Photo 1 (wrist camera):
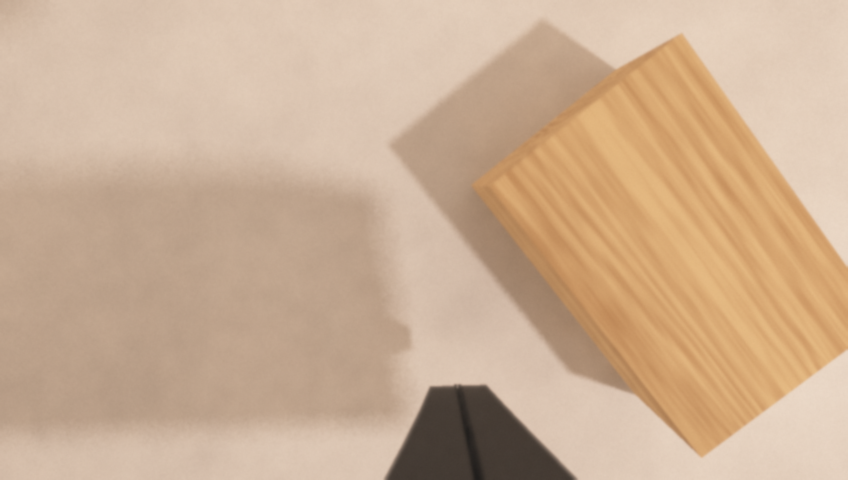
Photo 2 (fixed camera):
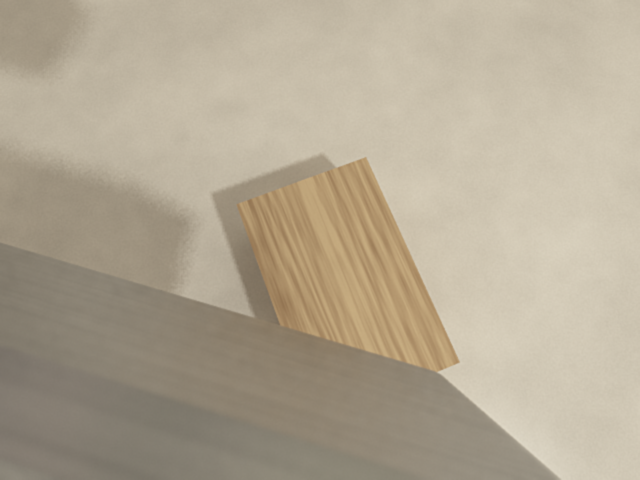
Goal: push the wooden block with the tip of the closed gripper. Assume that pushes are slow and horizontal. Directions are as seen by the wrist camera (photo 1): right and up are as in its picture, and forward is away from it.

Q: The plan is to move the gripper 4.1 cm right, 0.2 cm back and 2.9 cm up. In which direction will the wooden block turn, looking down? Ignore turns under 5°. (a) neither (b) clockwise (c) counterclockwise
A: a

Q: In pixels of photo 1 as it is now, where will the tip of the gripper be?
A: (630, 275)
